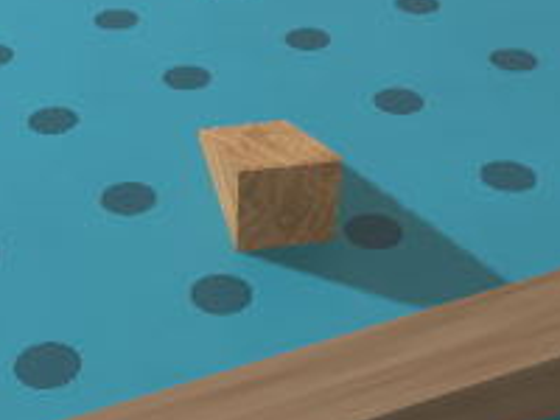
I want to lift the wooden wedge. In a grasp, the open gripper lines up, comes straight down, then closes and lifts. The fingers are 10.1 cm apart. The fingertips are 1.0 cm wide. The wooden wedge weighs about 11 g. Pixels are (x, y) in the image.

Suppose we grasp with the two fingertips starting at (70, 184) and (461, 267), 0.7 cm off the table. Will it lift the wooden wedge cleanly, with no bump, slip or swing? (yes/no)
no
